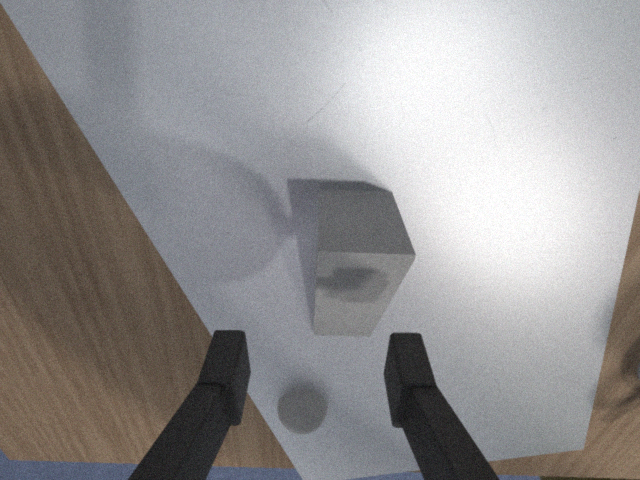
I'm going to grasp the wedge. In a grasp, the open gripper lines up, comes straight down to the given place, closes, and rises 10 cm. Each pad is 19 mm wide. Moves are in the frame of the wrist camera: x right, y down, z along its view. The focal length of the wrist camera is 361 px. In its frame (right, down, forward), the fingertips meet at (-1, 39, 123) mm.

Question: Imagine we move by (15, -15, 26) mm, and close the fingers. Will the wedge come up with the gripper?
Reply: Yes.

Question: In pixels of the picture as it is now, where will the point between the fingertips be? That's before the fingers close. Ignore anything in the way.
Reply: (353, 297)

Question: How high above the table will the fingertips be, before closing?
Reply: 33 mm

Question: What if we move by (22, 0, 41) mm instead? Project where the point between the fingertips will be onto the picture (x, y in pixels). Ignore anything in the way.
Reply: (366, 325)

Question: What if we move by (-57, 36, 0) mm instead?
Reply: (149, 459)

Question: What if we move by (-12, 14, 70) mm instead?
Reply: (296, 337)
